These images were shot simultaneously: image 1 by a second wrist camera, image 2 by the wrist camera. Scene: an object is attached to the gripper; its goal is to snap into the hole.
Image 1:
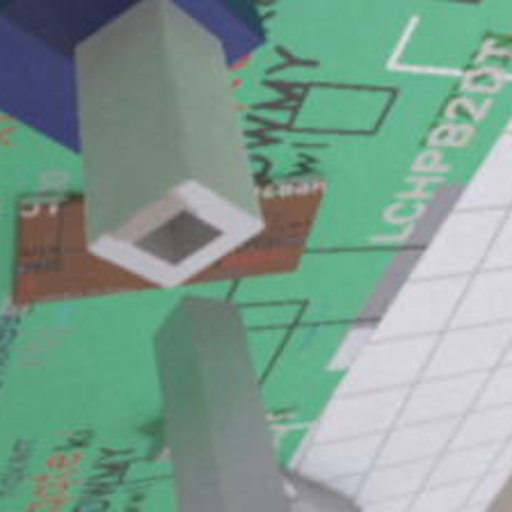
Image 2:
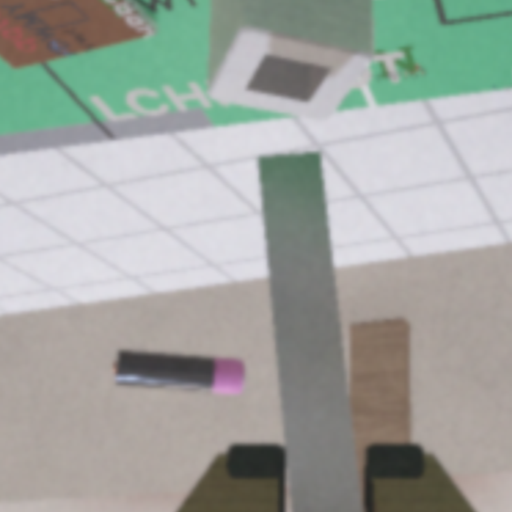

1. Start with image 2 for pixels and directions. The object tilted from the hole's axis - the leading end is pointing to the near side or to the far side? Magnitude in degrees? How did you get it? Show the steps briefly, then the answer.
Leading end at (289, 169)
30 mm back along its center line: (313, 394)
If it were straight, that would be at (285, 398)
The difference has a component of 2.6 px to the near side
At about 2.12 px/mm, that's 2.6 / 2.12 = 1.2 mm
Its back end leans asin(1.2 / 30) = 2° that way, so its leading end points to the far side
So: 2° to the far side

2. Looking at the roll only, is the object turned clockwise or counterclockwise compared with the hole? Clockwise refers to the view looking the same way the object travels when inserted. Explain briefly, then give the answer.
Across its leading end, its midline runs from (258, 172) to (320, 166)
Matched to the hole, that would run from (259, 166) to (318, 171)
So it's rolled about 20° counterclockwise
So: Counterclockwise

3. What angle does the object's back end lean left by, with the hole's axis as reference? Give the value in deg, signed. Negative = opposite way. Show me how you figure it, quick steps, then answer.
Leading end at (289, 169)
30 mm back along its center line: (313, 394)
If it were straight, that would be at (285, 398)
The difference has a component of 27.9 px right
At about 8.37 px/mm, that's 27.9 / 8.37 = 3.3 mm
Its back end leans asin(3.3 / 30) = 6° that way, so its leading end points left
So: -6
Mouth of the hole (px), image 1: (179, 238)
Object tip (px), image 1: (195, 319)
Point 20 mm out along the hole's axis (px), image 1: (200, 376)
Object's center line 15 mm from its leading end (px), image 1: (217, 427)
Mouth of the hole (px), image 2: (287, 79)
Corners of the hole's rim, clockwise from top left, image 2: (264, 53), (332, 68), (308, 102), (244, 89)
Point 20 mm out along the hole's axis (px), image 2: (284, 223)
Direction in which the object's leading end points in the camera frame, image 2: [-0.10, -0.96, 0.27]
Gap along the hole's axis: 12.5 mm
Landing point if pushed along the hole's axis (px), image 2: (291, 80)
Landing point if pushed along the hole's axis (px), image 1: (183, 237)
